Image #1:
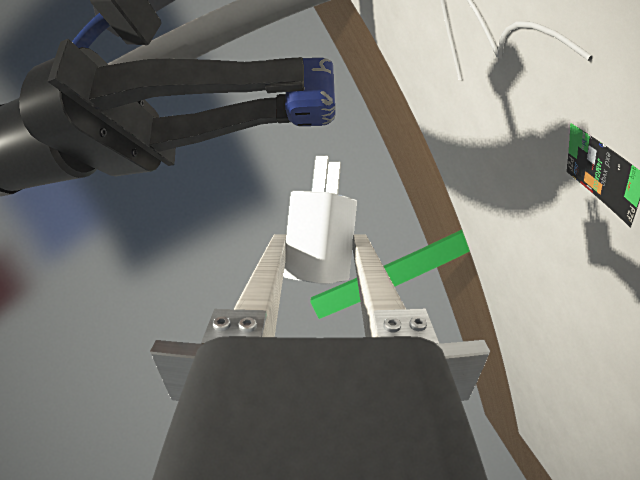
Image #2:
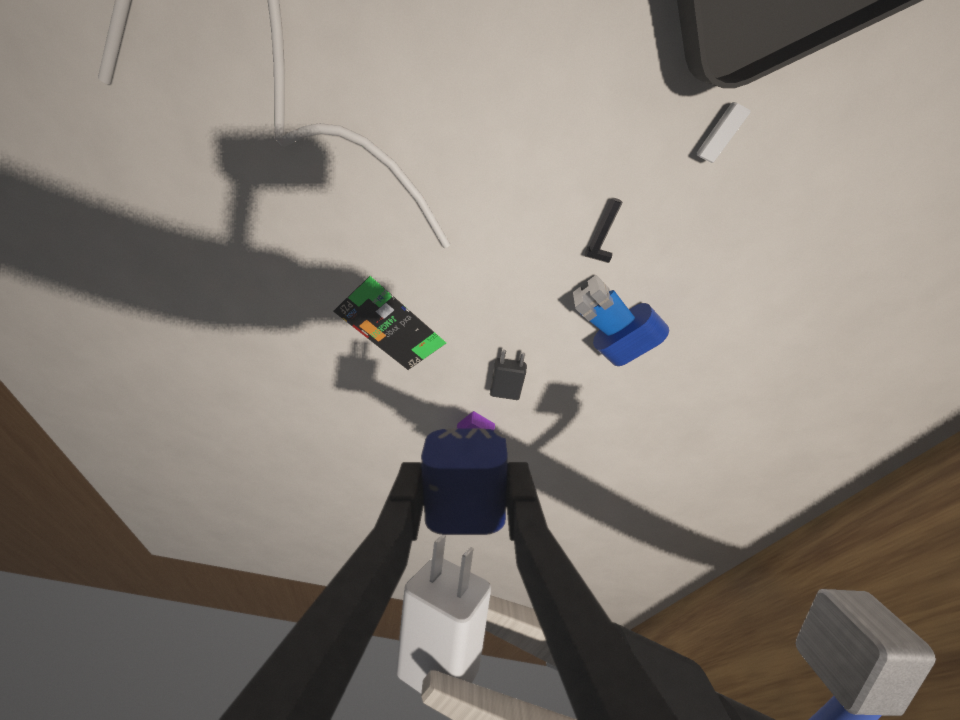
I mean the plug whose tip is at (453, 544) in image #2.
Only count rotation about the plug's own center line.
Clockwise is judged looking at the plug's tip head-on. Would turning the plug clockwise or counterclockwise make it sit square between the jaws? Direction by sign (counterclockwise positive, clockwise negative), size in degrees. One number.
31
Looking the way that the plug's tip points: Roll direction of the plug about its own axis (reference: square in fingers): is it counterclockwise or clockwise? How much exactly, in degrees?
Counterclockwise, 31°
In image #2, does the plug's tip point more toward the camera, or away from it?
Toward
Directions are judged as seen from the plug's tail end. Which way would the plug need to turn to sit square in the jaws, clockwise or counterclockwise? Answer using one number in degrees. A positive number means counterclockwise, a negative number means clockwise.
-31
